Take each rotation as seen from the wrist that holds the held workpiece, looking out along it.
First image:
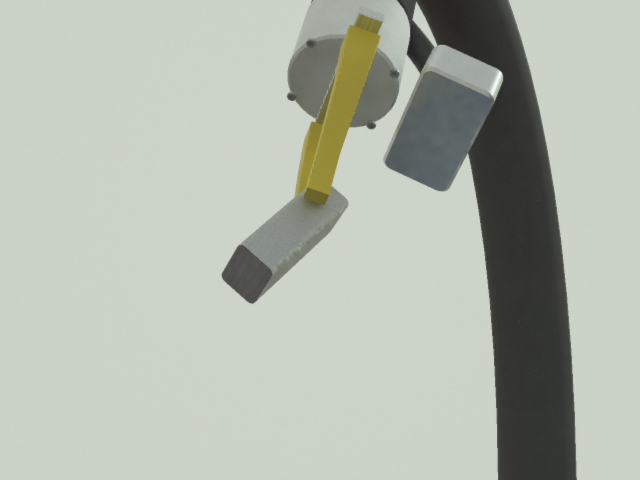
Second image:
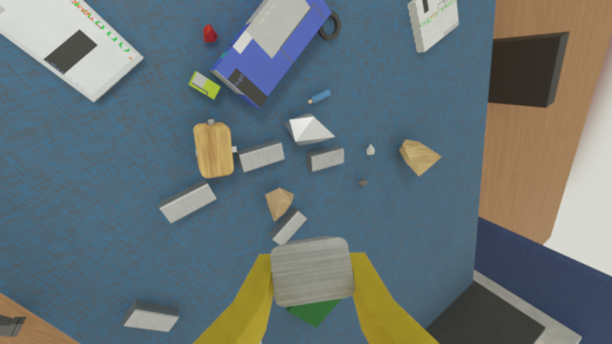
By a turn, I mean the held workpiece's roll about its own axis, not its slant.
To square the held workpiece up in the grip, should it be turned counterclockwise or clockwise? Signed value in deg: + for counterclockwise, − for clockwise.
-7
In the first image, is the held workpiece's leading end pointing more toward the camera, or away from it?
Toward
